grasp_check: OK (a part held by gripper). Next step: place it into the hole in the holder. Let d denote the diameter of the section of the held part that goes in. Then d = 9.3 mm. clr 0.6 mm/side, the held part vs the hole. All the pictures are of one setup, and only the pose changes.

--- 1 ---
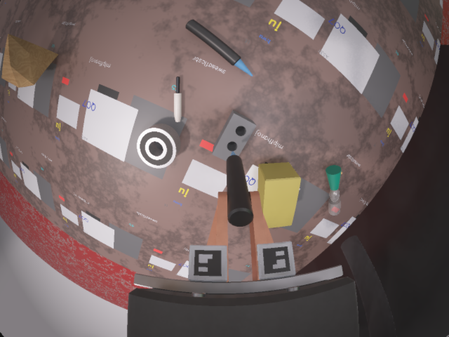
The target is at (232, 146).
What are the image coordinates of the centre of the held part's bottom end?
(232, 152)

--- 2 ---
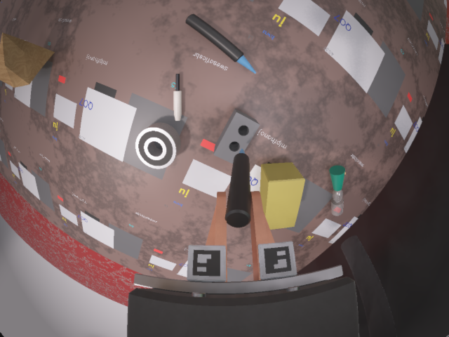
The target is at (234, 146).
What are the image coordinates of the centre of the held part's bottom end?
(242, 149)

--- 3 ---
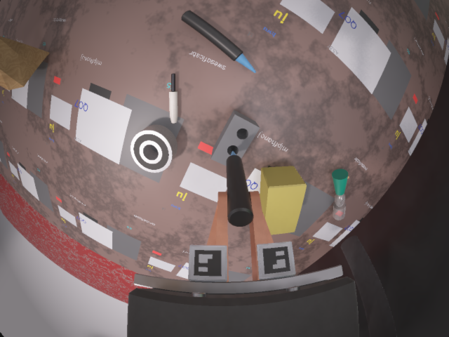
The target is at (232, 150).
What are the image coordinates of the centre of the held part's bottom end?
(232, 152)
